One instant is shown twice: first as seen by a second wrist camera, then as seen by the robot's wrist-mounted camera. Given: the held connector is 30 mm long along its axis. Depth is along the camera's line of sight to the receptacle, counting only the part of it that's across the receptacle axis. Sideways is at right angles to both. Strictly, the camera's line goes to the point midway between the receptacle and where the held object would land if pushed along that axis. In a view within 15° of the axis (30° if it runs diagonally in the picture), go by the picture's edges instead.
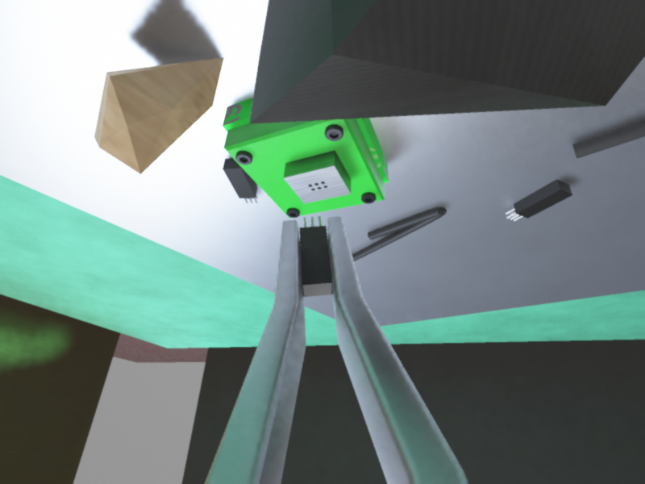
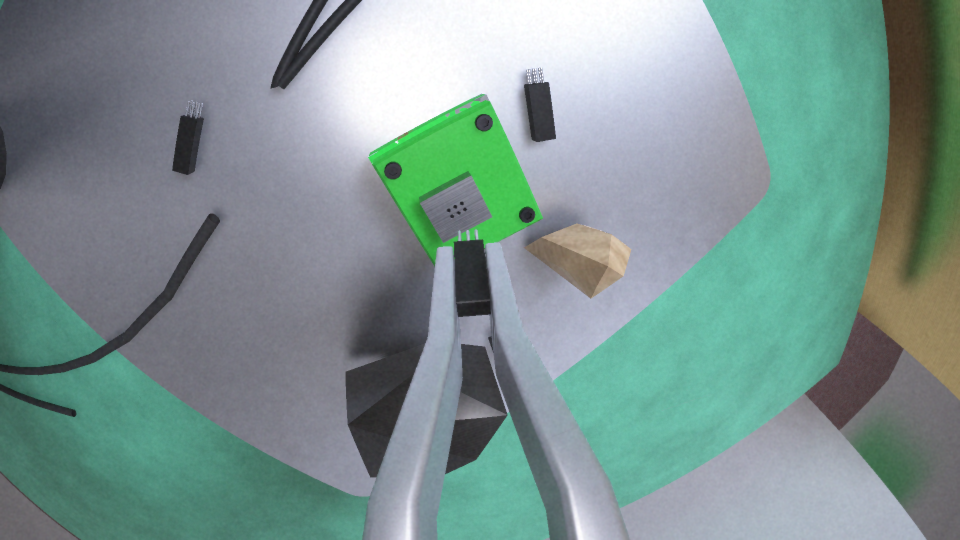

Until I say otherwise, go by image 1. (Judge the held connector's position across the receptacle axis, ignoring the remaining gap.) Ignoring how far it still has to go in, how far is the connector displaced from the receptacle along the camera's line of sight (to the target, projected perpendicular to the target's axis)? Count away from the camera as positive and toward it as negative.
-2 mm
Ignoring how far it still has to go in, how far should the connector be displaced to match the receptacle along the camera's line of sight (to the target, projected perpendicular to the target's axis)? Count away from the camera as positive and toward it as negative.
+2 mm
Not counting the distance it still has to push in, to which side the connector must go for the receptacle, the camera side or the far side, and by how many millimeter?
To the far side, 2 mm.
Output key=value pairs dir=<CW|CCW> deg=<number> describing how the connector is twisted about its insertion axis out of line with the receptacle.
dir=CW deg=21
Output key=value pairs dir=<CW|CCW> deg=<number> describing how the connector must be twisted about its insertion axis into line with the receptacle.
dir=CCW deg=21
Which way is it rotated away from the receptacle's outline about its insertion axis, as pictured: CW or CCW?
CW
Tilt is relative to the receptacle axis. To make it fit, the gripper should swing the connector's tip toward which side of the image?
Right
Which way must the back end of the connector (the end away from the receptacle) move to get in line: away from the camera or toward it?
Away from the camera
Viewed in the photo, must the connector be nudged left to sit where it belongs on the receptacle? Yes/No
No
